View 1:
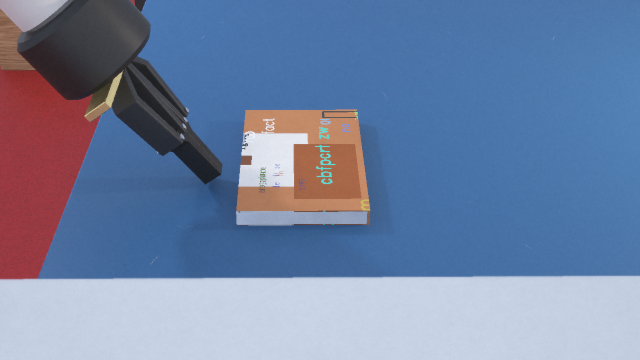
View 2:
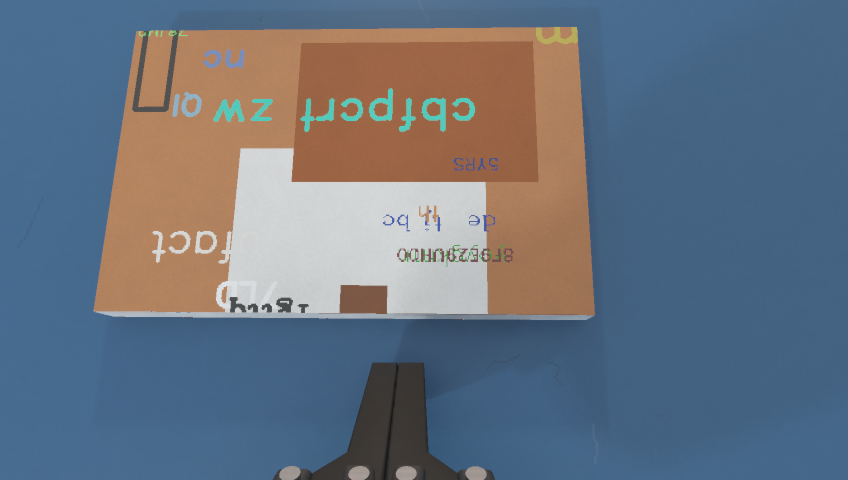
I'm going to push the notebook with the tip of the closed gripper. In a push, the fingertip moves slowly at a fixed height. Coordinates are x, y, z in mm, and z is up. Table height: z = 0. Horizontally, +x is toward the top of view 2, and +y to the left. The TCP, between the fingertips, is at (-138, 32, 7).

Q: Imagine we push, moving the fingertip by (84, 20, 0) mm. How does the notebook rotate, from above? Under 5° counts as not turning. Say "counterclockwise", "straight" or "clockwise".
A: straight

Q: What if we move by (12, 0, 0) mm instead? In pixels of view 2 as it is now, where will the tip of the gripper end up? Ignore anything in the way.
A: (399, 345)

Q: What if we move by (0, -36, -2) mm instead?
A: (518, 385)

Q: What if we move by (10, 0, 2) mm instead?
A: (398, 351)
